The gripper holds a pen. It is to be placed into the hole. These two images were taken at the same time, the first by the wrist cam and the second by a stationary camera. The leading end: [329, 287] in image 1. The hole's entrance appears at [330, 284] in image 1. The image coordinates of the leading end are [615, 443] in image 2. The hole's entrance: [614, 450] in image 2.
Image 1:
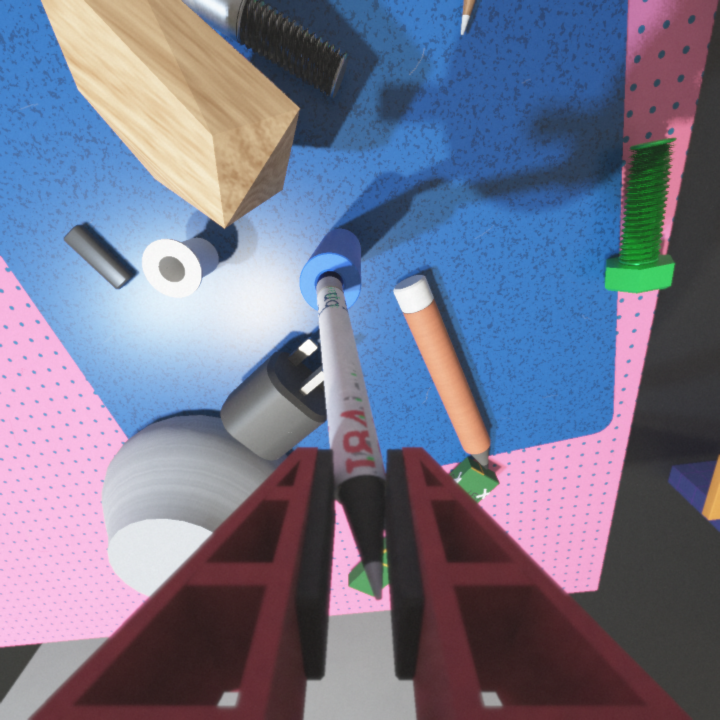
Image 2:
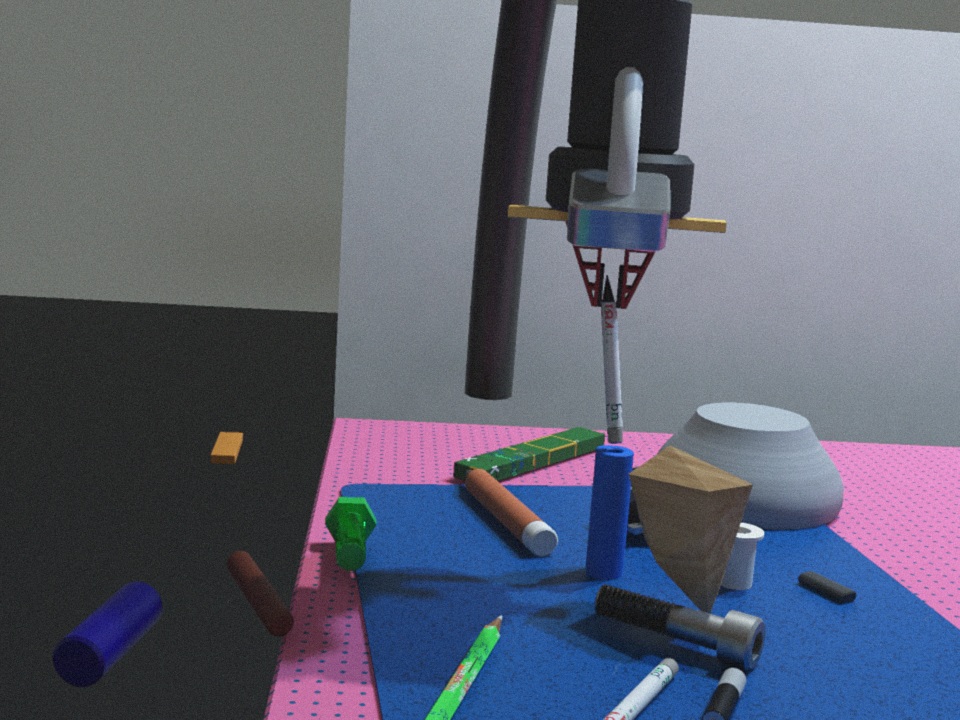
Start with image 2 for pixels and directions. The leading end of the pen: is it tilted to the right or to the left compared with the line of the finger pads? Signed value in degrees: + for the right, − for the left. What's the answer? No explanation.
8
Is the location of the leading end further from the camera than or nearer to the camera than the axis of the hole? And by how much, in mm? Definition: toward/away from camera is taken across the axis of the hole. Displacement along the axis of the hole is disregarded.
0.0 mm
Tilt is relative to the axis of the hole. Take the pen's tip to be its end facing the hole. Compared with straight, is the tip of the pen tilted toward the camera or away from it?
The tip is tilted 9° toward the camera.
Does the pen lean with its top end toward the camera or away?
away
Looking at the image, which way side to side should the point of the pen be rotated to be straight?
Left
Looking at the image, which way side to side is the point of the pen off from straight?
Right
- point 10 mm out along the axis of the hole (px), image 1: [327, 292]
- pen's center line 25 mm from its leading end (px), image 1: [335, 326]
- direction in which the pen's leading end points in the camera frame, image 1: [-0.13, -0.57, 0.81]
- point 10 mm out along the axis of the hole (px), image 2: [616, 432]
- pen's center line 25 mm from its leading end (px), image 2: [613, 396]
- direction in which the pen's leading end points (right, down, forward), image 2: [0.05, 1.00, 0.03]
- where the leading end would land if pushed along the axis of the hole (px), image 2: [614, 450]
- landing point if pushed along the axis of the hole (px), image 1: [330, 284]
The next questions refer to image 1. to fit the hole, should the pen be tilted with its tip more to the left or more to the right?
right
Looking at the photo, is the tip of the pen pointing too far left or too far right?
It's pointing too far left.
